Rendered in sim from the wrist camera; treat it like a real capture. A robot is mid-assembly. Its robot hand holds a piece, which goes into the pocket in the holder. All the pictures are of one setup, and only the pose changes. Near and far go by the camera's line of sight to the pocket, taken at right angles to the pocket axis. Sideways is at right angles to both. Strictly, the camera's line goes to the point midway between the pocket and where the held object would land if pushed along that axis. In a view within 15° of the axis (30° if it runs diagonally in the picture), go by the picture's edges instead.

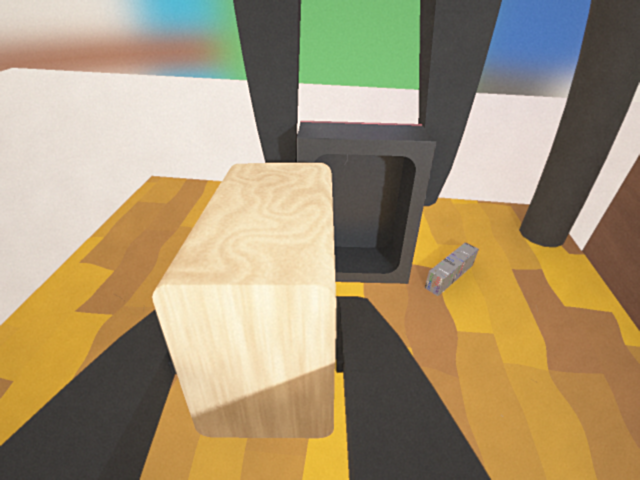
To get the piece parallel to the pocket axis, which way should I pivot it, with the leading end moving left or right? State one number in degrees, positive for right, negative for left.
0

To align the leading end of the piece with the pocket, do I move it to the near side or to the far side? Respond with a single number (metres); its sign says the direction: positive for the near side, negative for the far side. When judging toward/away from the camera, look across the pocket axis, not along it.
-0.0052

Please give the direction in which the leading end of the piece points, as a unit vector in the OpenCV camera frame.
[0.01, -0.53, 0.85]

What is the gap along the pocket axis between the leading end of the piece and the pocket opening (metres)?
0.0160 m

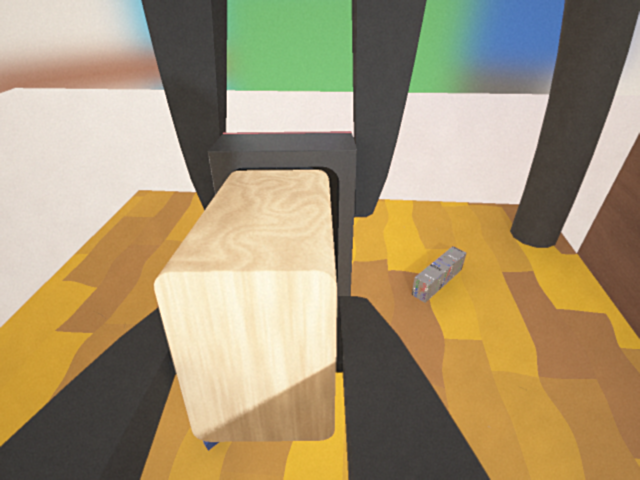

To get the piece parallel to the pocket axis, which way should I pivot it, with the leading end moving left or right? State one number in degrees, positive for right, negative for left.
-1

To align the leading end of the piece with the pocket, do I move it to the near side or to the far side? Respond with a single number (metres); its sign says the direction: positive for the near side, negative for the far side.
-0.0018

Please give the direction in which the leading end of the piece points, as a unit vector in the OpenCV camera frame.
[0.00, -0.46, 0.89]

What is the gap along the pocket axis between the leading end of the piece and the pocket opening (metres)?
0.0043 m

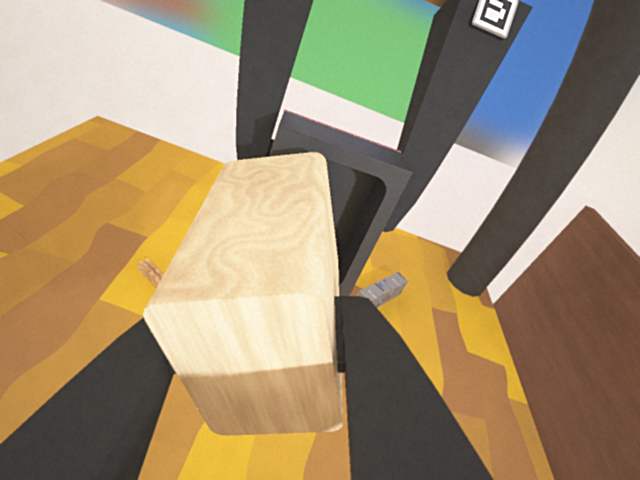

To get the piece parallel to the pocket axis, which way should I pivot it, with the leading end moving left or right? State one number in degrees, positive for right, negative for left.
-1

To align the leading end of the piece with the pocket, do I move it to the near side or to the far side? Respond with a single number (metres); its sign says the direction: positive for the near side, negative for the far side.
-0.0068

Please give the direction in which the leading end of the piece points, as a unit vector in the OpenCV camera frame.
[0.02, -0.59, 0.81]

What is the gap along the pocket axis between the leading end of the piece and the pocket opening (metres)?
0.0093 m

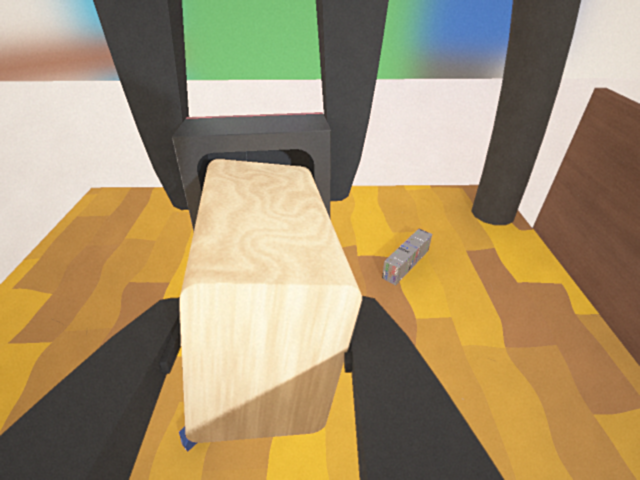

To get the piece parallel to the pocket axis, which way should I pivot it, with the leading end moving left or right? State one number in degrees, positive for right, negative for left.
4

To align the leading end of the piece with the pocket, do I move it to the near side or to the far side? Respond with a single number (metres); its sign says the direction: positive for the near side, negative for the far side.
0.0017

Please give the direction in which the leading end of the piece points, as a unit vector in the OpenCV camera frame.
[-0.18, -0.53, 0.83]

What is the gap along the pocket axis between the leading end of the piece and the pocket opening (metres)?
0.0017 m

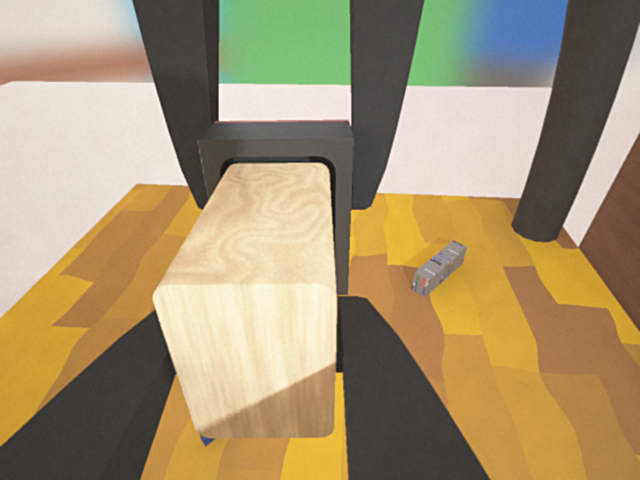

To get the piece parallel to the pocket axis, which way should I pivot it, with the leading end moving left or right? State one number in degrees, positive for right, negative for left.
0

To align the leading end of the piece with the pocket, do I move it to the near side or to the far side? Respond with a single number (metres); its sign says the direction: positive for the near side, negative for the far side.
0.0000

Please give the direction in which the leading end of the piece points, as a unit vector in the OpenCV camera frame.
[0.00, -0.53, 0.85]

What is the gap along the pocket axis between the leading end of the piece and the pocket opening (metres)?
0.0001 m

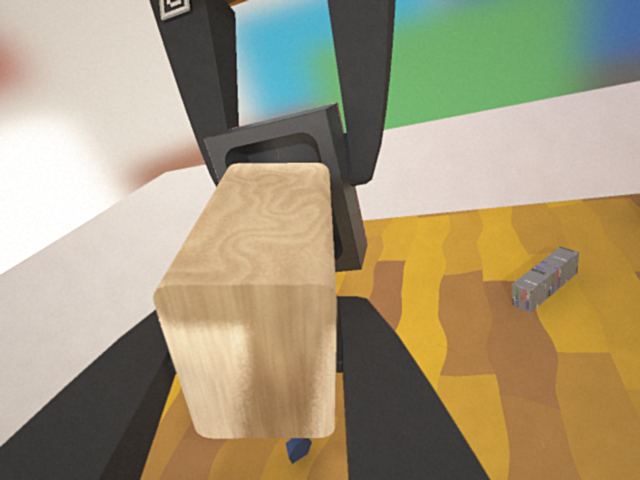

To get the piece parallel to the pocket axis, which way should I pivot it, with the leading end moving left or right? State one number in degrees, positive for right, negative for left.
13

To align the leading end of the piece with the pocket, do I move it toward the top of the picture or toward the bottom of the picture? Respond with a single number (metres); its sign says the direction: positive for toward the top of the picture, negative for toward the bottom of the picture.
0.0023

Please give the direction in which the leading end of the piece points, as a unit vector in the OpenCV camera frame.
[0.00, -0.53, 0.85]

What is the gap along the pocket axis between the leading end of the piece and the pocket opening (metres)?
0.0178 m

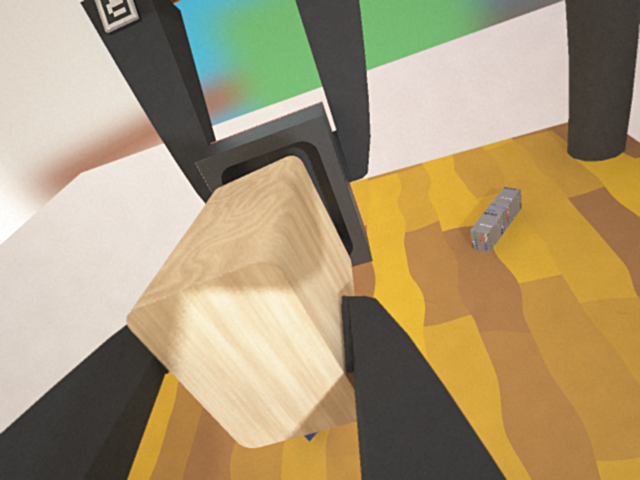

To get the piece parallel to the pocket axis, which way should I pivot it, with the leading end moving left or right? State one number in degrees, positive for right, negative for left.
-1

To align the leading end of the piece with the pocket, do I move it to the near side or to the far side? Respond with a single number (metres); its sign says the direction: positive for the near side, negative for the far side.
-0.0007

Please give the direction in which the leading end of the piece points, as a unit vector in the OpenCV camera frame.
[0.02, -0.50, 0.87]

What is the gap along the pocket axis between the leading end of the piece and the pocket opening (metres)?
0.0152 m

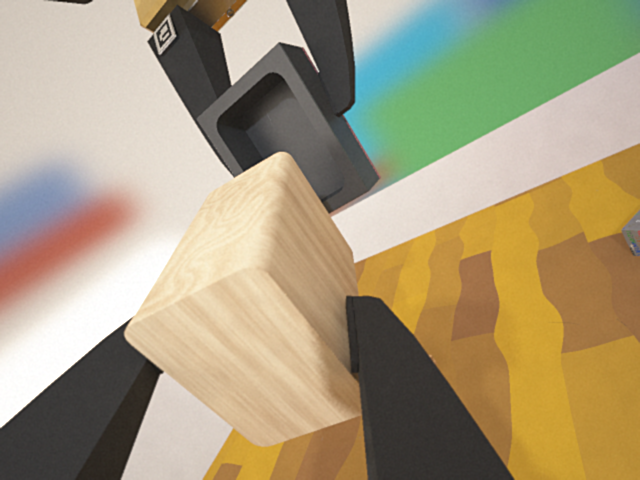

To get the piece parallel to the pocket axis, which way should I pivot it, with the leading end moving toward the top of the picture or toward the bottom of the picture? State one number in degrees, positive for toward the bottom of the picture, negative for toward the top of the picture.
18

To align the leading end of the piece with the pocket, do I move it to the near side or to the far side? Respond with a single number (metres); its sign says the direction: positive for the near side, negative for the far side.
-0.0004

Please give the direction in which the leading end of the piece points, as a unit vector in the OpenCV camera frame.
[0.00, -0.53, 0.85]

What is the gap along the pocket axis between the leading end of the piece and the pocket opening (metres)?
0.0296 m
